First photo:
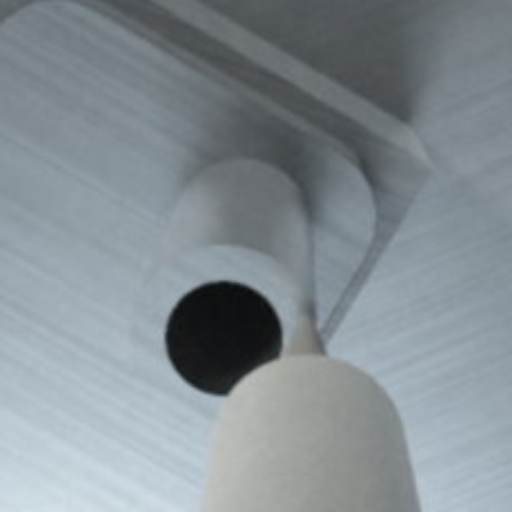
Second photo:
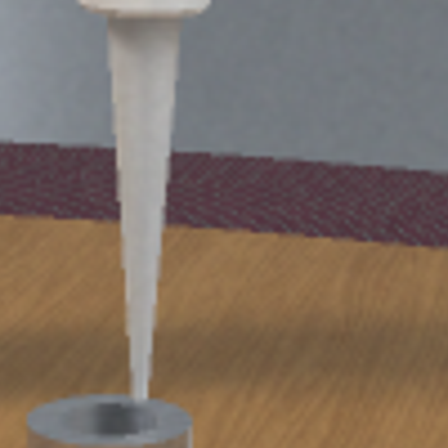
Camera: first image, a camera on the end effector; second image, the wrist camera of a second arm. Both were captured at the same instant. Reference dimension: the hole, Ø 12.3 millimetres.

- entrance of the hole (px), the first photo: [224, 338]
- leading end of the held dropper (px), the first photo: [305, 322]
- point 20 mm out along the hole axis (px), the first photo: [216, 383]
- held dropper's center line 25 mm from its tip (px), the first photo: [306, 377]
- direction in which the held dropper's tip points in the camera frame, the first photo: [0.00, -0.22, 0.98]
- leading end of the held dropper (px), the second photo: [140, 398]
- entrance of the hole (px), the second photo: [109, 419]
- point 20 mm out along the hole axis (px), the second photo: [110, 260]
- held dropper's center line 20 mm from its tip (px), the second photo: [141, 243]
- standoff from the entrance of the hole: 0 mm
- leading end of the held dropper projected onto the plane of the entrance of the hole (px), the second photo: [140, 400]
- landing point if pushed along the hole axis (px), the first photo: [305, 322]
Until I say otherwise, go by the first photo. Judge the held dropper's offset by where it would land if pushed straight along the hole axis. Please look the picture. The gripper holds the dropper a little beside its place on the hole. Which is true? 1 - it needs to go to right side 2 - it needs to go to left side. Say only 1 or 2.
2
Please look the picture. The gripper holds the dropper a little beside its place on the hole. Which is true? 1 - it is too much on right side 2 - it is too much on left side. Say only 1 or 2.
1
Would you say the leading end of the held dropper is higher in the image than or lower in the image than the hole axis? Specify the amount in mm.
2 mm higher
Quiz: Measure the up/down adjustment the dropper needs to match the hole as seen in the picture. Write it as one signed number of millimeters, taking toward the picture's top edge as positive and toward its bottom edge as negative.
-2 mm
